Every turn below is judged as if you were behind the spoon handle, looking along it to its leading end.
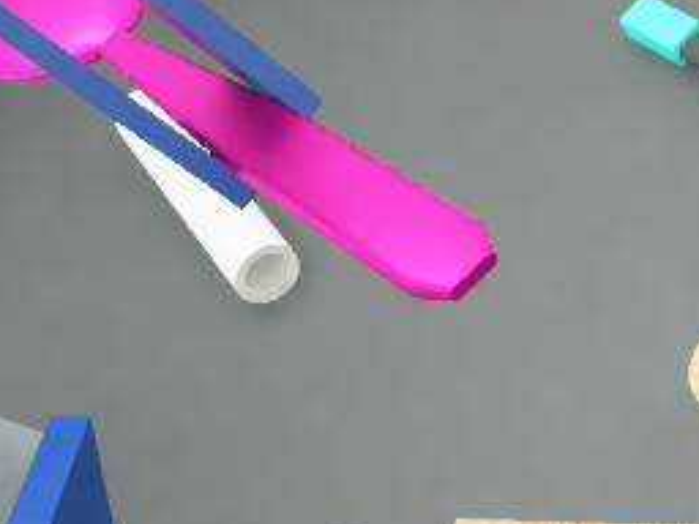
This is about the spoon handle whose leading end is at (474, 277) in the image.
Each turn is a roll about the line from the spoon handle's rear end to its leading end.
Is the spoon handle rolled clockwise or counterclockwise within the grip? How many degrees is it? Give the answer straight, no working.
17° counterclockwise
